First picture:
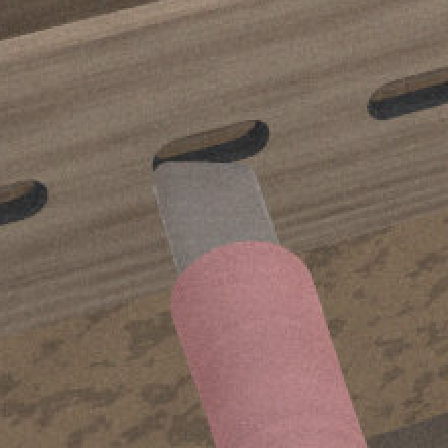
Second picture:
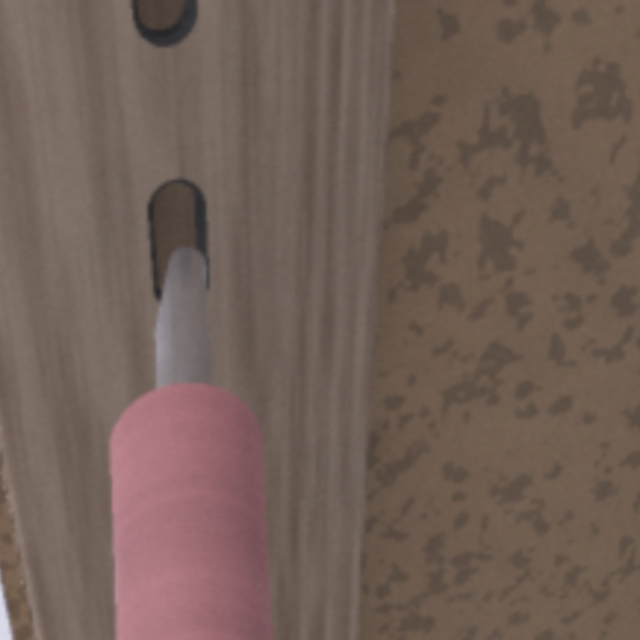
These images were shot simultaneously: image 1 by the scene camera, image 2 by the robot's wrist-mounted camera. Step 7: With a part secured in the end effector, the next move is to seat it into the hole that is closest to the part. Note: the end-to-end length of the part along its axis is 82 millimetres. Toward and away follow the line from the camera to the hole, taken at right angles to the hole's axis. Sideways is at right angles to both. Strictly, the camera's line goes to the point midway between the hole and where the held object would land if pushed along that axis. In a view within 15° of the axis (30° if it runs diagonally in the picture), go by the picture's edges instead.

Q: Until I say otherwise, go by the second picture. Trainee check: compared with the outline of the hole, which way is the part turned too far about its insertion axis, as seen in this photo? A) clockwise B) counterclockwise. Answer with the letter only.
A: A
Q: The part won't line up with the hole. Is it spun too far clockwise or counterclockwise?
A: It's spun 12.4° too far clockwise.
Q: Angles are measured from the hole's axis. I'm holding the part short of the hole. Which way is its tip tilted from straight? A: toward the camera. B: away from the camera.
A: A
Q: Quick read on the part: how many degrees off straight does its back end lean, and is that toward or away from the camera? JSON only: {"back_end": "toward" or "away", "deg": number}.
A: {"back_end": "away", "deg": 4.0}
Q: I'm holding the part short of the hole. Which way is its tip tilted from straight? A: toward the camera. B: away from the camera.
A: A
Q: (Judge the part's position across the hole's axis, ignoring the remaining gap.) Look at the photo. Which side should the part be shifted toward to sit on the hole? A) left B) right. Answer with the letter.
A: B
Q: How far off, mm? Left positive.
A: 1.7 mm
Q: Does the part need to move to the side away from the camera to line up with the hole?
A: No
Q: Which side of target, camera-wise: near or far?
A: Far.
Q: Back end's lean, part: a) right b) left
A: b
